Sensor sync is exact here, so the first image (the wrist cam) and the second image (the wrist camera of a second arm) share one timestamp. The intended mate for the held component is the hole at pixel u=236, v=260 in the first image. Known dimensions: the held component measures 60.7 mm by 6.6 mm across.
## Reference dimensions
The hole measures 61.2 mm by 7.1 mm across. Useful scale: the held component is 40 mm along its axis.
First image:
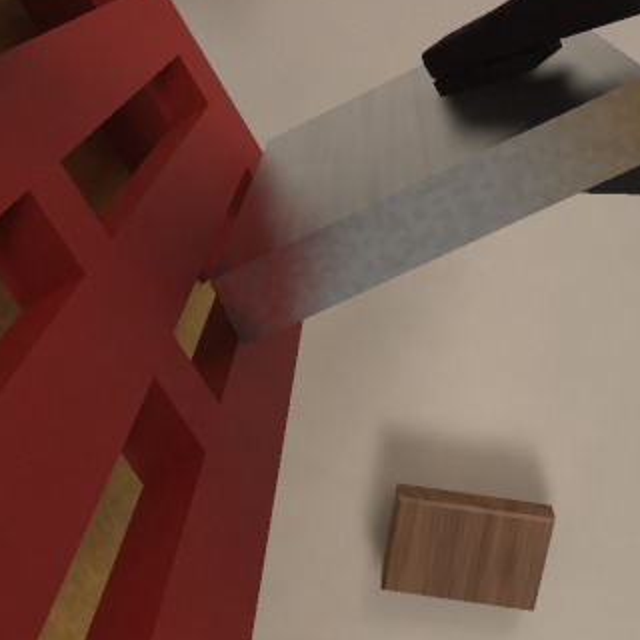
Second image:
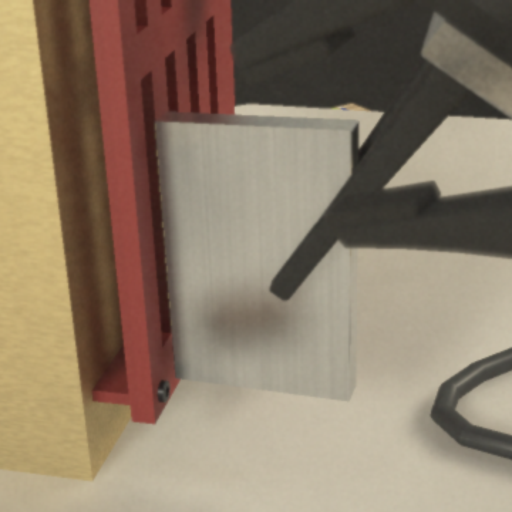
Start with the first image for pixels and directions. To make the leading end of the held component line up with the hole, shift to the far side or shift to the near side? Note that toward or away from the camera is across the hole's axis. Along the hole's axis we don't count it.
near side

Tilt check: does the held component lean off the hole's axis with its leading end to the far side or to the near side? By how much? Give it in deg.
1° to the near side

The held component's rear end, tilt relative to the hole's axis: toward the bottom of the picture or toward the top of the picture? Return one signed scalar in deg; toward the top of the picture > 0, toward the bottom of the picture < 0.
-4

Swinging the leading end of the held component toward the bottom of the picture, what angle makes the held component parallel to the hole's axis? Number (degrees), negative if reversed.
4
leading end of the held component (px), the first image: (258, 223)
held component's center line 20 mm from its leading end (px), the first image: (423, 143)
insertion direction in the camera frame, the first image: [-0.86, 0.46, 0.21]
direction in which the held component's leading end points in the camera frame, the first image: [-0.89, 0.41, 0.19]
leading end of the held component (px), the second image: (170, 251)
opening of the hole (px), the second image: (157, 215)
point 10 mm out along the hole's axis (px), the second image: (202, 218)
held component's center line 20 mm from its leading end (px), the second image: (258, 259)
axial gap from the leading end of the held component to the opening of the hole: 2.2 mm
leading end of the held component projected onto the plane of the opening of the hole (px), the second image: (161, 250)
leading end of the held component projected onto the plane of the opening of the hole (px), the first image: (241, 232)

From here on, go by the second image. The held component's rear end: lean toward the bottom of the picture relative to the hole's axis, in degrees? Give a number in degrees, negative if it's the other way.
1

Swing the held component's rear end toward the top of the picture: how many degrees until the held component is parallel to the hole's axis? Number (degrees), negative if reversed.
1
